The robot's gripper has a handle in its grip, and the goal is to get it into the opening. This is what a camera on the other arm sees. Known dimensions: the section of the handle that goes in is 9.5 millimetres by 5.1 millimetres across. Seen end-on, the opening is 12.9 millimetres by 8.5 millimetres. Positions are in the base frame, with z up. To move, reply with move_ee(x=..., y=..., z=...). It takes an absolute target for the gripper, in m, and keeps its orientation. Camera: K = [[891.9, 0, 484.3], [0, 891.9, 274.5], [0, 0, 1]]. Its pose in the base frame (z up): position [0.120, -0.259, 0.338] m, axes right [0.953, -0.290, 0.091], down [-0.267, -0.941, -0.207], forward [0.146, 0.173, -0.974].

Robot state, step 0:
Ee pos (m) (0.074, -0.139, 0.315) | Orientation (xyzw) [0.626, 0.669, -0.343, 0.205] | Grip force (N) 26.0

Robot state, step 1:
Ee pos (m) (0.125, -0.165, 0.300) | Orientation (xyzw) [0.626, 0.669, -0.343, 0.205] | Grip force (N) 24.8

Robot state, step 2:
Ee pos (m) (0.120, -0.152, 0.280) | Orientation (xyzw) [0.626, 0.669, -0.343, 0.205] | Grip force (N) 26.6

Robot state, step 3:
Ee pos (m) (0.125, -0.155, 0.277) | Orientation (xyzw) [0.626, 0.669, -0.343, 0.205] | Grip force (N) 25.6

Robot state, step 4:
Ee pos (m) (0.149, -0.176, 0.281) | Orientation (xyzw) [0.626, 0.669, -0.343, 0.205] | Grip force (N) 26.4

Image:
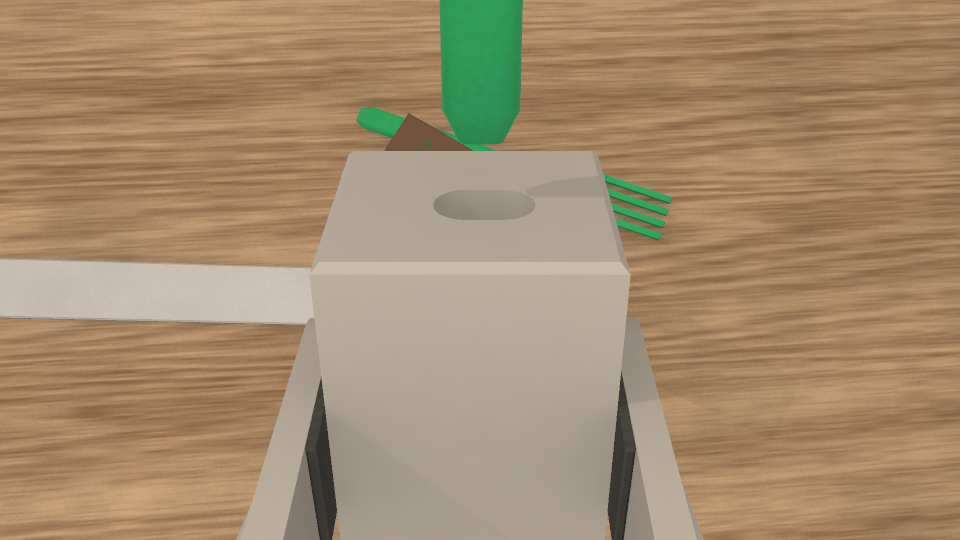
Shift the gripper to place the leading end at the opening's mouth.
move_ee(x=0.148, y=-0.183, z=0.277)
